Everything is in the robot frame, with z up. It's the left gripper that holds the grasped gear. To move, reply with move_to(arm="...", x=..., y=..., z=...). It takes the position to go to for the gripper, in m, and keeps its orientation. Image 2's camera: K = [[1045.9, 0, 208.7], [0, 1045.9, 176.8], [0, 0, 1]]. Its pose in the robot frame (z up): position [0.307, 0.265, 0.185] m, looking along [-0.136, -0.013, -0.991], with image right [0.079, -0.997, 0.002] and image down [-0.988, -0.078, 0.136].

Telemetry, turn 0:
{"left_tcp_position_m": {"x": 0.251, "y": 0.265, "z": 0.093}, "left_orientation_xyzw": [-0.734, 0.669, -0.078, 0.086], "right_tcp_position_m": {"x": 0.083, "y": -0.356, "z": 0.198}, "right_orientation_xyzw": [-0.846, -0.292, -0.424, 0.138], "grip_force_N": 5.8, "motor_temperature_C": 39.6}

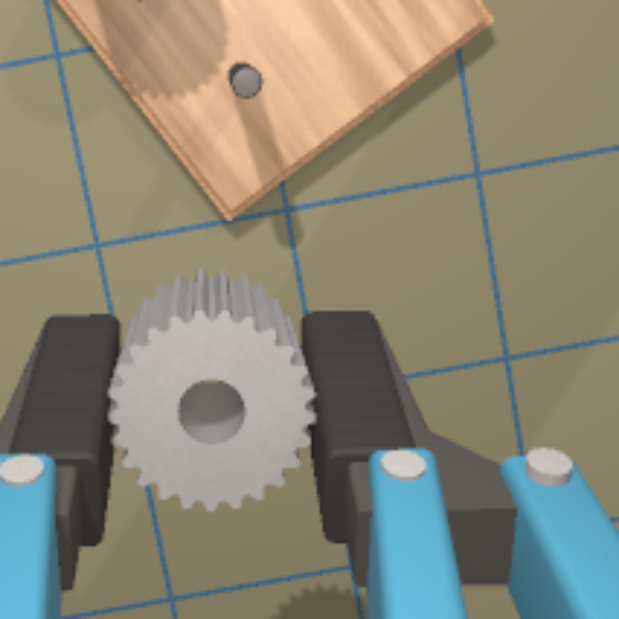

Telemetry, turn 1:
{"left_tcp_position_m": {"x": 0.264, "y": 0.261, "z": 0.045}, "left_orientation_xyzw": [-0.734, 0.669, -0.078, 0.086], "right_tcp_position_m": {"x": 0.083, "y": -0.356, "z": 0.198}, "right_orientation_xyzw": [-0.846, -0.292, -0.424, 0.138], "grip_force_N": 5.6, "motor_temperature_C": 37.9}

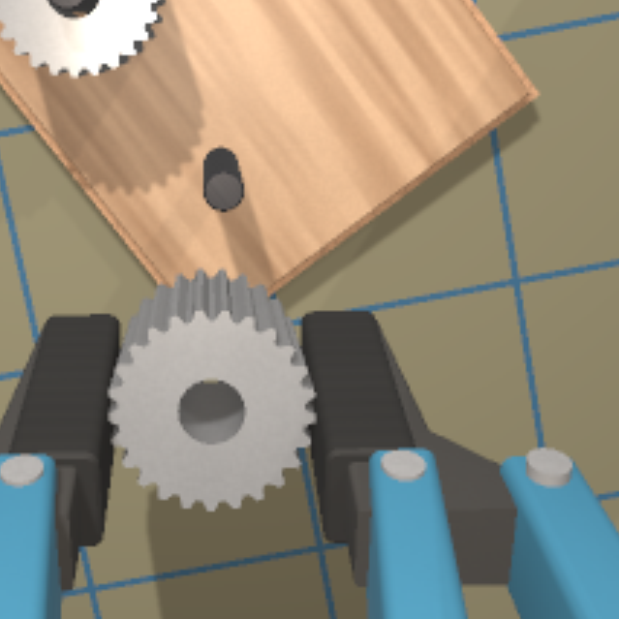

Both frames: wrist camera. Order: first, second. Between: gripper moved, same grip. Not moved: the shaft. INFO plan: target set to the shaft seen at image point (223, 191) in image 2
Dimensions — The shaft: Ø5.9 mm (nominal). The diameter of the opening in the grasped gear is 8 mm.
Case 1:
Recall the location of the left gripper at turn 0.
{"x": 0.251, "y": 0.265, "z": 0.093}
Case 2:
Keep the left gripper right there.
move_to(arm="left", x=0.264, y=0.261, z=0.045)
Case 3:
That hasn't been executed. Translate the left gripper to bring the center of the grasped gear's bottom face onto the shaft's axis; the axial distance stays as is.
move_to(arm="left", x=0.287, y=0.261, z=0.045)
